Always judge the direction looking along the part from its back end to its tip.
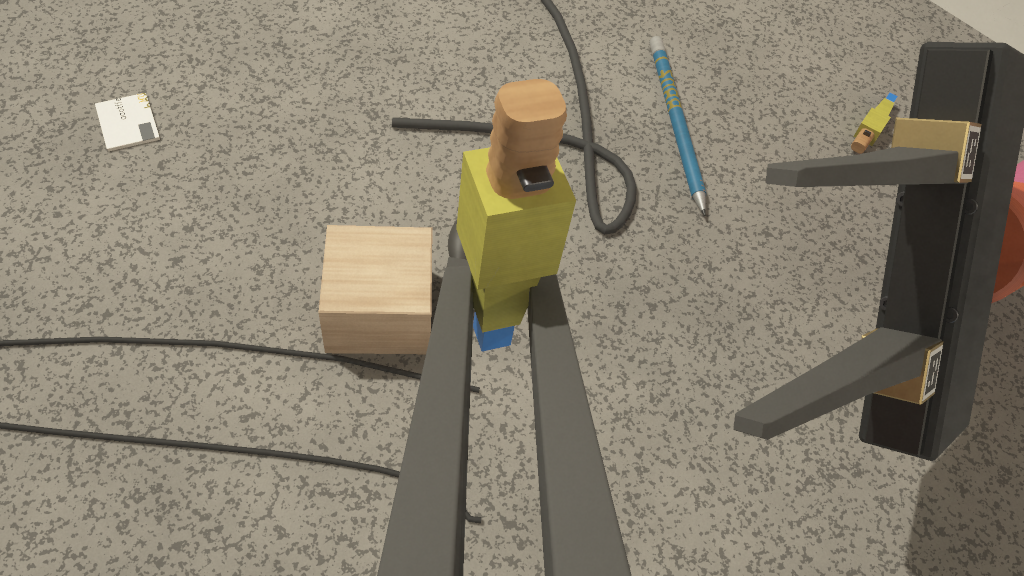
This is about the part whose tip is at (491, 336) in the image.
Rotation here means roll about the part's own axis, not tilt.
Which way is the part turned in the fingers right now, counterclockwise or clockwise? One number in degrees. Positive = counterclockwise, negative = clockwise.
17
